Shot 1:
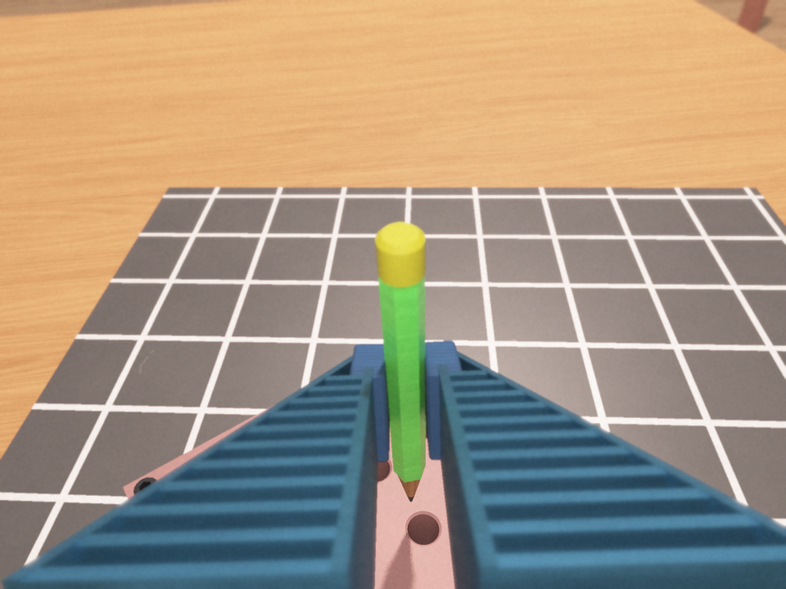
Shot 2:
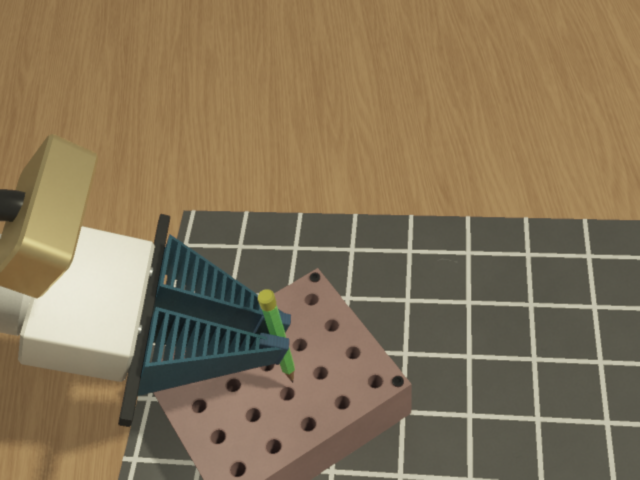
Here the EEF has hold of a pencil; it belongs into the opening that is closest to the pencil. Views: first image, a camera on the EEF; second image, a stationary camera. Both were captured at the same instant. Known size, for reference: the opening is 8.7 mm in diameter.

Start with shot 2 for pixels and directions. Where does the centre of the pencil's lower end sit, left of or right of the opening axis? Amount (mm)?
right, 4.7 mm
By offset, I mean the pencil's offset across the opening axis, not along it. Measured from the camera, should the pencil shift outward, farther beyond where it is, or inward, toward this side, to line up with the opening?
Inward
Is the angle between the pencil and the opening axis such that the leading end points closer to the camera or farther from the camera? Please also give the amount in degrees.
closer, 1 degree
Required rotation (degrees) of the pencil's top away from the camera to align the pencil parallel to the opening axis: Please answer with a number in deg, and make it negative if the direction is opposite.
-1
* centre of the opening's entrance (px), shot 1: (423, 528)
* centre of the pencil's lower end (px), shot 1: (411, 500)
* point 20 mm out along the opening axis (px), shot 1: (424, 490)
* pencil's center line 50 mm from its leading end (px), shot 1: (406, 386)
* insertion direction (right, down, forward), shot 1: [0.03, 0.74, 0.67]
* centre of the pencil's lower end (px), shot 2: (292, 382)
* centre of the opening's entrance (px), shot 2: (287, 393)
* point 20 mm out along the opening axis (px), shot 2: (282, 377)
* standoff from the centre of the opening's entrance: 7.7 mm
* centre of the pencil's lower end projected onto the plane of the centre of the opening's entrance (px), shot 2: (294, 388)
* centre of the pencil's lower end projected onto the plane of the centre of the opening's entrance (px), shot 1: (411, 514)
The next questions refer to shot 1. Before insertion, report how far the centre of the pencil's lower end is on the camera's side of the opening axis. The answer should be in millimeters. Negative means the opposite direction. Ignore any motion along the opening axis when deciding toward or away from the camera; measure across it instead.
-3.8
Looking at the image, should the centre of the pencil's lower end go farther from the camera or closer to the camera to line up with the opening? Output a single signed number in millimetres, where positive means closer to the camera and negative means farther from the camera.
+3.8
